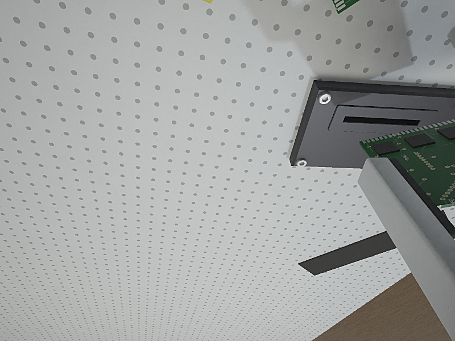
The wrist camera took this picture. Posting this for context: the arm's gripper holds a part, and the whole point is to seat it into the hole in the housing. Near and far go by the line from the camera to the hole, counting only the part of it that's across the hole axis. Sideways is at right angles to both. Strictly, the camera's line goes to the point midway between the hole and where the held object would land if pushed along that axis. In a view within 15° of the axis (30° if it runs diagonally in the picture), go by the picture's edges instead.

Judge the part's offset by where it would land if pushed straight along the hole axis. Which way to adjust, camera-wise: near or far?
Far.
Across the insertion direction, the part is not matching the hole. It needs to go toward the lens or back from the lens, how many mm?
Back from the lens, 9.5 mm.
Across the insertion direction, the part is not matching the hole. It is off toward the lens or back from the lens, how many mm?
Toward the lens, 9.5 mm.
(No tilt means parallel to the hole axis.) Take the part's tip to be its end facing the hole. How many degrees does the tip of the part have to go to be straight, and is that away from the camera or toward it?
19°, toward the camera
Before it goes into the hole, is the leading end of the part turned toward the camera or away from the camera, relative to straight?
away
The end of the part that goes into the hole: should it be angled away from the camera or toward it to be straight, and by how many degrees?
Toward the camera, 19°
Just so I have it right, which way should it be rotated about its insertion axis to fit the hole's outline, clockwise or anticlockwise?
Clockwise
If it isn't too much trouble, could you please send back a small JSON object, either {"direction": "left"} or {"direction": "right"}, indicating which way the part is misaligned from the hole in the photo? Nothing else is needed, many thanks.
{"direction": "right"}
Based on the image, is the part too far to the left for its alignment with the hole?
No
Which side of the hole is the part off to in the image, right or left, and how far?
Right, 6.1 mm
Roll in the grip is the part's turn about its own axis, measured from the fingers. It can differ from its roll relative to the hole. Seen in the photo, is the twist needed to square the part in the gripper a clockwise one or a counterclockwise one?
It's a clockwise twist.
